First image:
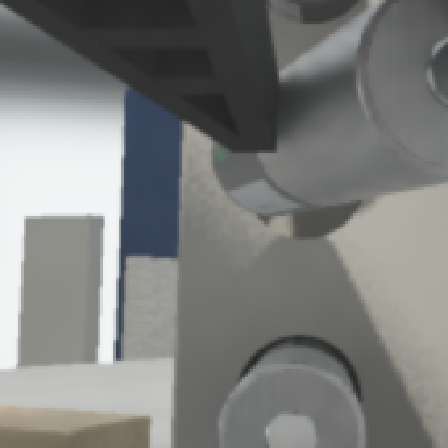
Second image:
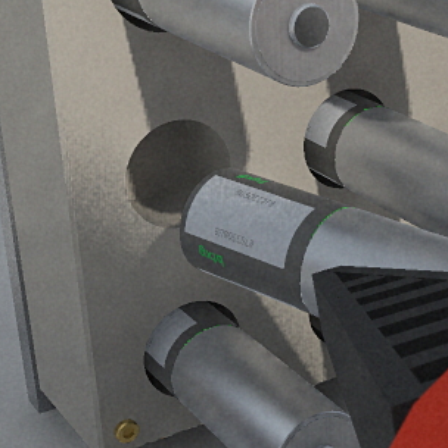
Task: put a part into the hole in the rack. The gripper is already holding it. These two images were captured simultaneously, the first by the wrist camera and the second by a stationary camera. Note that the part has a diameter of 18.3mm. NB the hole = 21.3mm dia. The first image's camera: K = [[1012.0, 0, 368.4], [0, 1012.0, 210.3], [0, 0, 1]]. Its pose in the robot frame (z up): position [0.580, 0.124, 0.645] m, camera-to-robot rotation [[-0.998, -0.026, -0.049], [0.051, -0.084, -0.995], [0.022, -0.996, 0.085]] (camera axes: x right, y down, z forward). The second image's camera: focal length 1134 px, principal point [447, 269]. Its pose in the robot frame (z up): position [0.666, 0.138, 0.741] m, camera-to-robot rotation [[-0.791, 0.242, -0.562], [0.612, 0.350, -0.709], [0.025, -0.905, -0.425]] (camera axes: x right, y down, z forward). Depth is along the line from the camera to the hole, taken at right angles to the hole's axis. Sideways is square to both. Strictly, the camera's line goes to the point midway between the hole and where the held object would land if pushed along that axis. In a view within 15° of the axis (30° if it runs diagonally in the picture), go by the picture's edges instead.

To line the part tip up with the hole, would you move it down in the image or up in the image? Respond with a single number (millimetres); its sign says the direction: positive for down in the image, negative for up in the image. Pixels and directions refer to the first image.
0.5

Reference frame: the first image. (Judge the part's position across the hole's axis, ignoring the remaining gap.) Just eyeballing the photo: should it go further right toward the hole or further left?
It should go further right.

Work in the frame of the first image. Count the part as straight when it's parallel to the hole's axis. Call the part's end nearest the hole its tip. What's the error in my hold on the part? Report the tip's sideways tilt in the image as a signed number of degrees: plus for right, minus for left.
-16.8°

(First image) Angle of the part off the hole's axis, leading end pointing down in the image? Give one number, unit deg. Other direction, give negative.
-1.4
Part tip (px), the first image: [272, 154]
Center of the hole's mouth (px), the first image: [304, 177]
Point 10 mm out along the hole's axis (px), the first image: [304, 170]
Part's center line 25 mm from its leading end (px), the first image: [322, 133]
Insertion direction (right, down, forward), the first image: [-0.05, 0.08, 1.00]
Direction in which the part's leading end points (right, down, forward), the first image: [-0.34, 0.06, 0.94]
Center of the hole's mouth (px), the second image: [179, 174]
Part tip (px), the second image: [218, 219]
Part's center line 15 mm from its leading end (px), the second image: [284, 243]
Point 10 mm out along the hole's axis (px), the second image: [204, 190]
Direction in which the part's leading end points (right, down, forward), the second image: [-0.81, -0.28, 0.51]
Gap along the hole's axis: 24.4 mm
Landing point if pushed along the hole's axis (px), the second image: [156, 177]
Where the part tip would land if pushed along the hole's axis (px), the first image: [278, 174]

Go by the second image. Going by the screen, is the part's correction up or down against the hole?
The correction is up on the screen.
